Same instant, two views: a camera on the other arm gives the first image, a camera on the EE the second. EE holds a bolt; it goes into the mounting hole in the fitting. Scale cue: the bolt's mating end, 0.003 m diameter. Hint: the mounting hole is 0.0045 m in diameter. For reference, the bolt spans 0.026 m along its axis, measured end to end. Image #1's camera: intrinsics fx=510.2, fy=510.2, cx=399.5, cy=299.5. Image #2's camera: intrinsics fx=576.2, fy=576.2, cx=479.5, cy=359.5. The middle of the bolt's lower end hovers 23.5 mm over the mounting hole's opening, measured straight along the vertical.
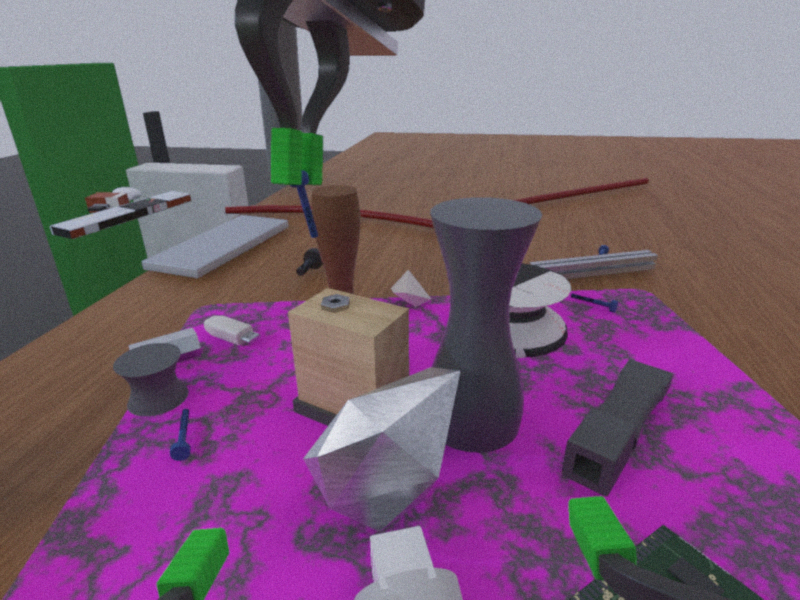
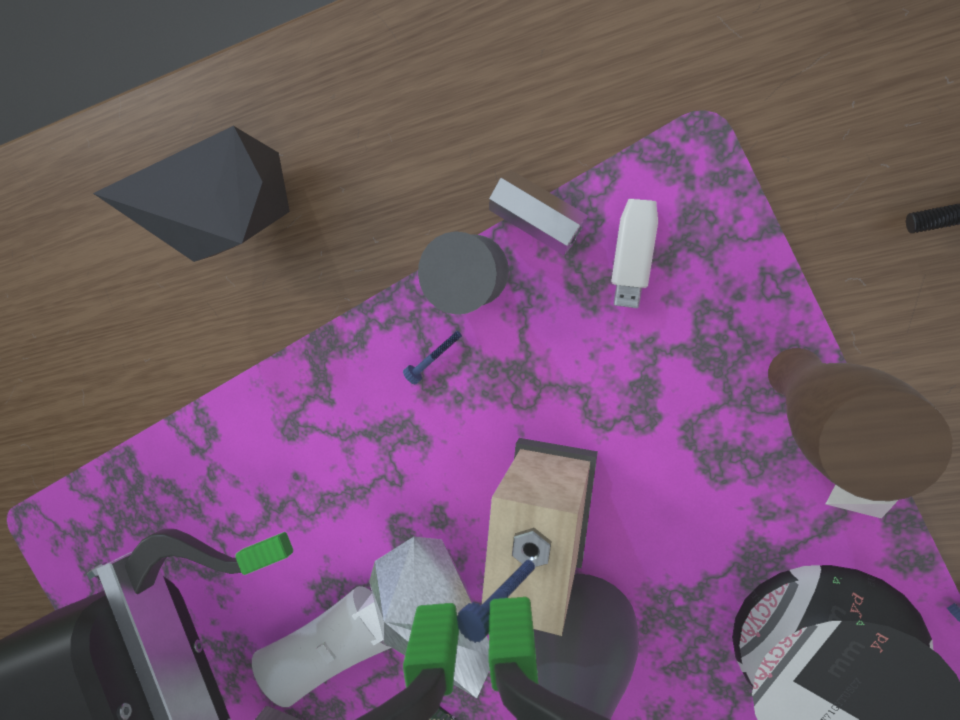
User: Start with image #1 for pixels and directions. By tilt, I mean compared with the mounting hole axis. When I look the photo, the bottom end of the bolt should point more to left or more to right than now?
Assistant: left
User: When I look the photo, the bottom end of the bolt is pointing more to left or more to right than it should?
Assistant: right
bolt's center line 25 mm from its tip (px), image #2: (472, 623)
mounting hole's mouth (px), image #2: (530, 551)
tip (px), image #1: (314, 235)
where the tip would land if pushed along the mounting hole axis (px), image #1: (319, 291)
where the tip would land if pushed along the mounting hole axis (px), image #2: (545, 520)
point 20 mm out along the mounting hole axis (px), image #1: (331, 251)
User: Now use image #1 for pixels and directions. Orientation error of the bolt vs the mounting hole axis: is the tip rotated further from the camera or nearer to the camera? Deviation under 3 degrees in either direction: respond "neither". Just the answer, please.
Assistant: further
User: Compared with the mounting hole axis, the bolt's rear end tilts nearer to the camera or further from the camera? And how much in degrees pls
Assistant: nearer, 15.1 degrees
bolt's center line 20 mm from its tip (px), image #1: (301, 190)
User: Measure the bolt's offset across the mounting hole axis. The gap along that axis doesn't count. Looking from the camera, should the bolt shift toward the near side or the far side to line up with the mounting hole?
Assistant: Near side
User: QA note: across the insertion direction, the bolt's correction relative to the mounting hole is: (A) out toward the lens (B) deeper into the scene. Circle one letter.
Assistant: A
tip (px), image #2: (529, 565)
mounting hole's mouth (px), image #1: (335, 300)
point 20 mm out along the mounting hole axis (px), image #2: (515, 591)
